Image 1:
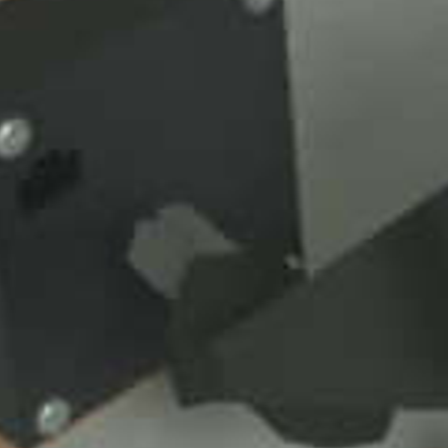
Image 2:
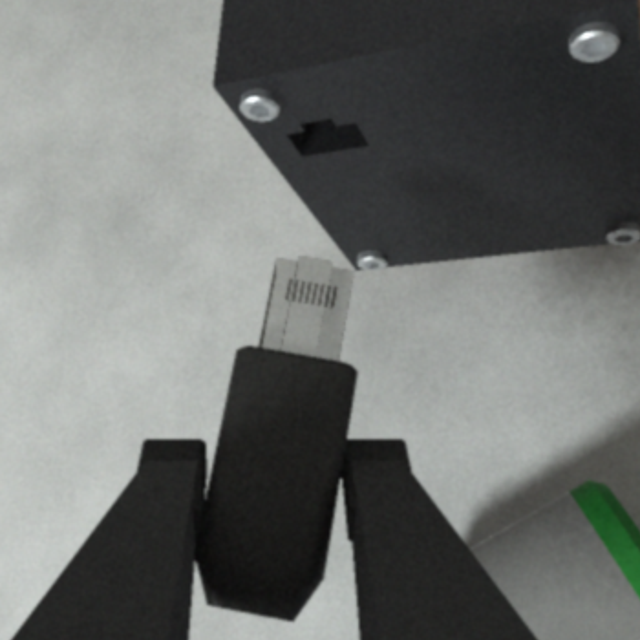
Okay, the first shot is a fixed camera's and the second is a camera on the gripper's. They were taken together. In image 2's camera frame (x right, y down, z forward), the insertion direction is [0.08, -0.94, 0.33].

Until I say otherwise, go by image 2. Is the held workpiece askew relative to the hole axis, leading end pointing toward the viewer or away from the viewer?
Toward

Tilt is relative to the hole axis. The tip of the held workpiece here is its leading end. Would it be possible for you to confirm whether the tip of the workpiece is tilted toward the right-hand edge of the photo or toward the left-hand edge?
It is tilted toward the right-hand edge.

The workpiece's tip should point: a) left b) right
a

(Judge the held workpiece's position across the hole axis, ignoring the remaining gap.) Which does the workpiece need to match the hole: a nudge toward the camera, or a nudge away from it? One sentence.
It needs a nudge away from the camera.

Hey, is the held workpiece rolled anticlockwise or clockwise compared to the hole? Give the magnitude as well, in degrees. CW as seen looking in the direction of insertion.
Clockwise, 23°

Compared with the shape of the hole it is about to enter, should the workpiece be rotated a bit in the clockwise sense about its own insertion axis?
No
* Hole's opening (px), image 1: (49, 183)
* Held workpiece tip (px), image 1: (163, 236)
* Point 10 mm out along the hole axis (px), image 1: (91, 213)
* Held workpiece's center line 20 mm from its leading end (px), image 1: (241, 308)
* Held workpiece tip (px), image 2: (314, 271)
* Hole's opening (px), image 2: (327, 140)
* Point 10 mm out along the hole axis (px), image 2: (324, 194)
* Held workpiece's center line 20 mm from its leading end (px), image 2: (290, 399)
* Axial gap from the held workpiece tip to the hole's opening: 25.7 mm
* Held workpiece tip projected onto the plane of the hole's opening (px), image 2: (325, 124)
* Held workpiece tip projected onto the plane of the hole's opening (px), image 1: (52, 156)

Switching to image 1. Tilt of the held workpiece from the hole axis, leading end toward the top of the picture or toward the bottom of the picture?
Up

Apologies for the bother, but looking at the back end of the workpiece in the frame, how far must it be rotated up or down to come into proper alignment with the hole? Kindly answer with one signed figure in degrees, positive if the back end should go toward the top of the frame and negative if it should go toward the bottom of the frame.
+5°
